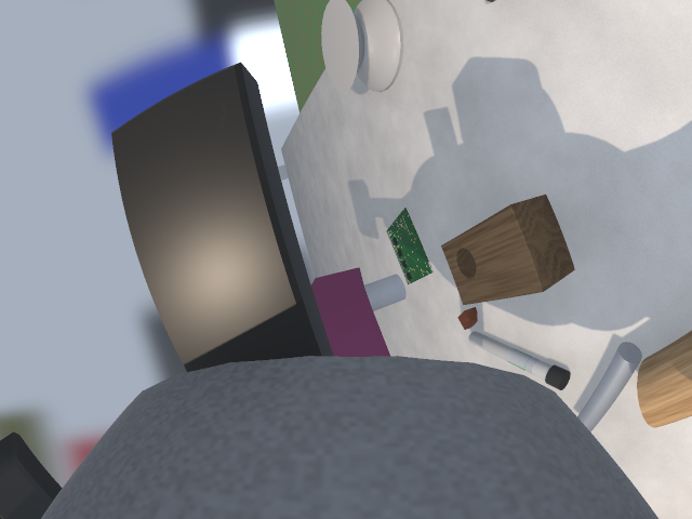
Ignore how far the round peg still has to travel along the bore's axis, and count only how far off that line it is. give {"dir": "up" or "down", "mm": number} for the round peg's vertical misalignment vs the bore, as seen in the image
{"dir": "up", "mm": 1}
